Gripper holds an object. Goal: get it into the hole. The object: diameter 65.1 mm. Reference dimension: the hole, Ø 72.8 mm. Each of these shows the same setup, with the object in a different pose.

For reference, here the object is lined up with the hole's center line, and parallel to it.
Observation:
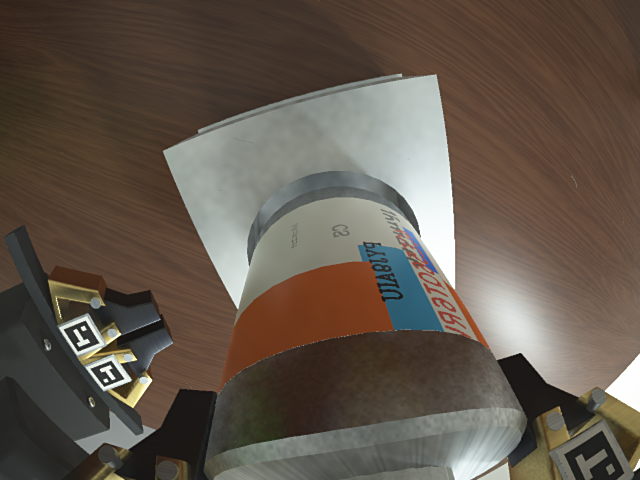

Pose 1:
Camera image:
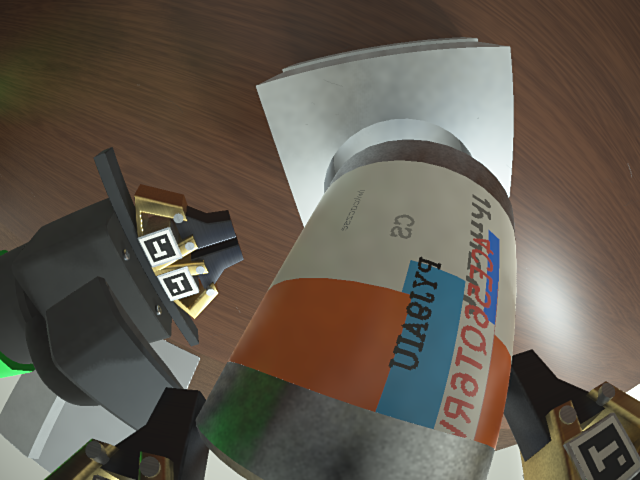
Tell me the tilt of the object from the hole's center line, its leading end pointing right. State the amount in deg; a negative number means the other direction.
16
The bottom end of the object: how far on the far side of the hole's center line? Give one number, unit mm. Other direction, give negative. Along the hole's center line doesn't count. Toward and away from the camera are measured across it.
-9
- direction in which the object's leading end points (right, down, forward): [0.38, -0.72, 0.58]

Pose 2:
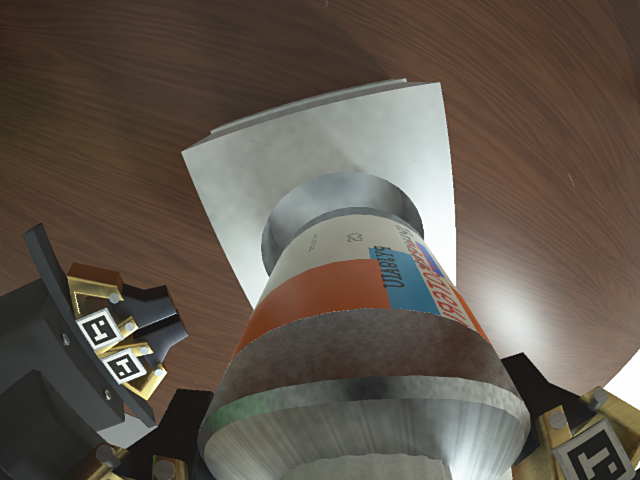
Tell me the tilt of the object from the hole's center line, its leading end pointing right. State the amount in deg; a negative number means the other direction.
4
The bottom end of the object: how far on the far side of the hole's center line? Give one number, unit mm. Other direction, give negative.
7
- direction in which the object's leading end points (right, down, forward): [0.07, -0.32, 0.94]

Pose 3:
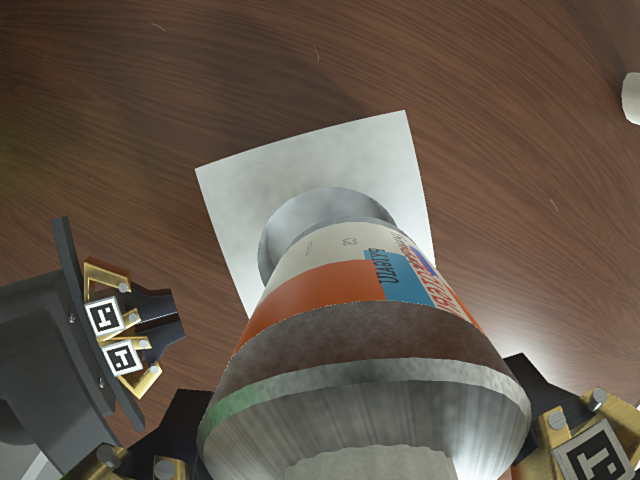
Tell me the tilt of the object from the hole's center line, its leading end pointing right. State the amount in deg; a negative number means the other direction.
5
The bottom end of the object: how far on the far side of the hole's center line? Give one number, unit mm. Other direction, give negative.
5
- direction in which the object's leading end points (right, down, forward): [0.05, -0.26, 0.96]

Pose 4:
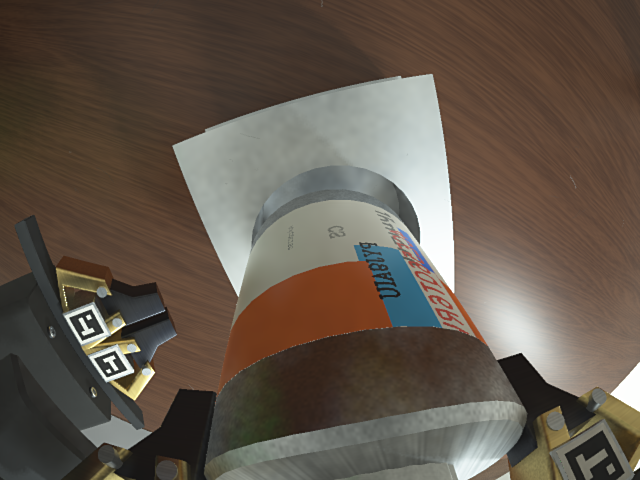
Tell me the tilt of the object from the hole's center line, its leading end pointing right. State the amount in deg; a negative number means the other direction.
-2
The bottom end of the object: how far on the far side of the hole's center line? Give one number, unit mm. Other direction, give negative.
2
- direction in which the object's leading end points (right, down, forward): [-0.07, -0.44, 0.90]

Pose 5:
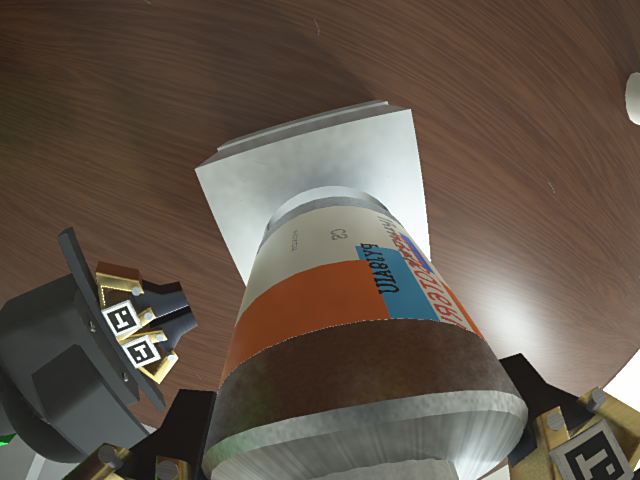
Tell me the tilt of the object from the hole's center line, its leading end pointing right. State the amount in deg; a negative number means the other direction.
-1
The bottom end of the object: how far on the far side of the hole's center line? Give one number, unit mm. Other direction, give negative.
-10
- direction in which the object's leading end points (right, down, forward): [-0.05, -0.39, 0.92]

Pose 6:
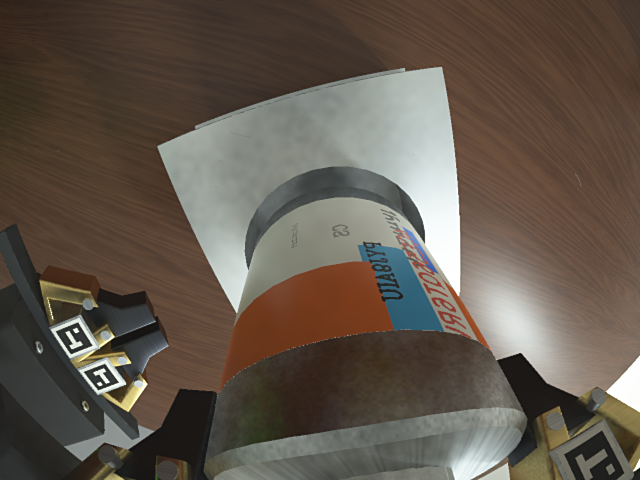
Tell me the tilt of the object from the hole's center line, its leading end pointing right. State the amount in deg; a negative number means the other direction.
0
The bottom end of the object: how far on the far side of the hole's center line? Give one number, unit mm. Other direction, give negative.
3
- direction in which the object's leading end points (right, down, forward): [-0.04, -0.46, 0.89]

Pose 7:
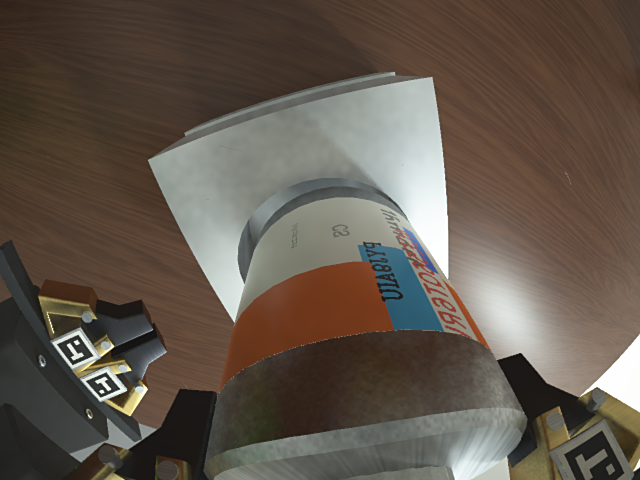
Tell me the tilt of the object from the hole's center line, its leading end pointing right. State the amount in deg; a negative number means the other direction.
2
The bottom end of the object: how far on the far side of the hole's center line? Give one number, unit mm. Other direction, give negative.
-1
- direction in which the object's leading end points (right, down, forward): [-0.04, -0.46, 0.89]
